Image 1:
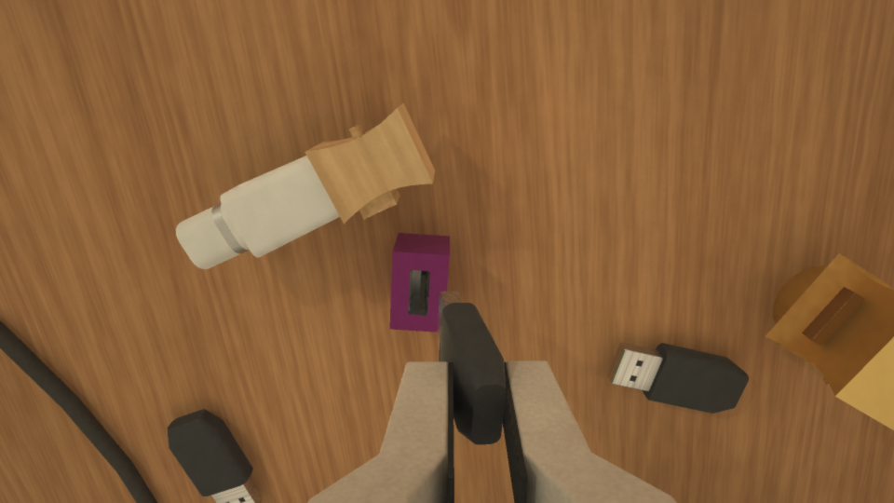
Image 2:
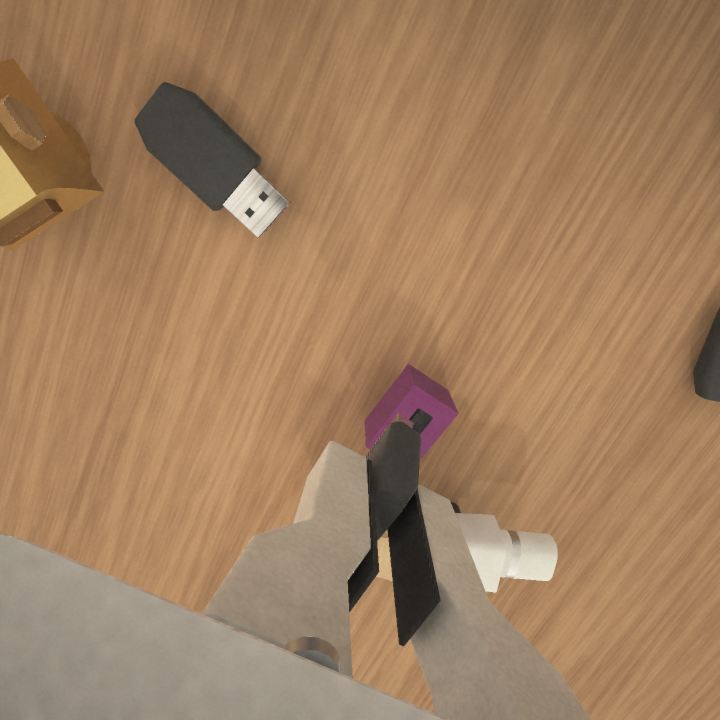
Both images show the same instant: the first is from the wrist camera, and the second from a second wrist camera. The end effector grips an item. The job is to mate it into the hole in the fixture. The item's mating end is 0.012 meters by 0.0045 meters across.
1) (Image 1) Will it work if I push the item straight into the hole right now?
No. Swing the item's back end 11° to the left, pivoting on its tip. Shift the item 7.5 mm to the left. Then slide it straight in.
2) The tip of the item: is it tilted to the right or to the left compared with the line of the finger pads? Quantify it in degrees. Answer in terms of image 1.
11° left
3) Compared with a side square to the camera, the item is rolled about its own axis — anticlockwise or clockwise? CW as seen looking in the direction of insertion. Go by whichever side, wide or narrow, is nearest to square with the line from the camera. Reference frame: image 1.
clockwise
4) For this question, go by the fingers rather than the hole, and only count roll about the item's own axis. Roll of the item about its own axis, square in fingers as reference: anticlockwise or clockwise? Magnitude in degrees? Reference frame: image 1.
4° clockwise
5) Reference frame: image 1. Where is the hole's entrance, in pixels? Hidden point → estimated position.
(418,293)
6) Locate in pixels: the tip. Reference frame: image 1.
(447,313)
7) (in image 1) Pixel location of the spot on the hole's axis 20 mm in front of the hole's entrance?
(413,329)
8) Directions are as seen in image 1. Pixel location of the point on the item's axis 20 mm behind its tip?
(465,357)
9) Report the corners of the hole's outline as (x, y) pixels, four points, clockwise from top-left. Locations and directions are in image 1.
(410,269), (430,271), (427,315), (407,314)
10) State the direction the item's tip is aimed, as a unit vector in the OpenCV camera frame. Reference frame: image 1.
[-0.18, -0.33, 0.93]
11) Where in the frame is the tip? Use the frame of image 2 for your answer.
(391,435)
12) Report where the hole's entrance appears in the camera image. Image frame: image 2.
(411,430)
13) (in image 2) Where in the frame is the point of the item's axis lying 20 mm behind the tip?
(384,472)
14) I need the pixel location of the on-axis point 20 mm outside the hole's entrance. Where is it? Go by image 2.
(421,470)
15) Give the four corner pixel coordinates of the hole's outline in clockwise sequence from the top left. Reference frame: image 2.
(418,407), (433,417), (405,452), (389,443)
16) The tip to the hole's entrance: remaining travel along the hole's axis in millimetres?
11.0 mm
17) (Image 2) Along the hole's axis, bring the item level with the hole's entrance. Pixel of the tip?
(388,416)
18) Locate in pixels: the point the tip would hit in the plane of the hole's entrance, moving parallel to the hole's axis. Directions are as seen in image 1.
(447,294)
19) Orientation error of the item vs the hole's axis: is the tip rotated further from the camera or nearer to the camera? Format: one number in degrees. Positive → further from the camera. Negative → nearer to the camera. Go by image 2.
8
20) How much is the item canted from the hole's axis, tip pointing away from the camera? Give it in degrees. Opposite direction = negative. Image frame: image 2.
8
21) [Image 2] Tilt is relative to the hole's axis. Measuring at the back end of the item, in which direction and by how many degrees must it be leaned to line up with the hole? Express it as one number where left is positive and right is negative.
-7°
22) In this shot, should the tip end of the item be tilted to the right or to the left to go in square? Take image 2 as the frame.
It should be tilted to the left.
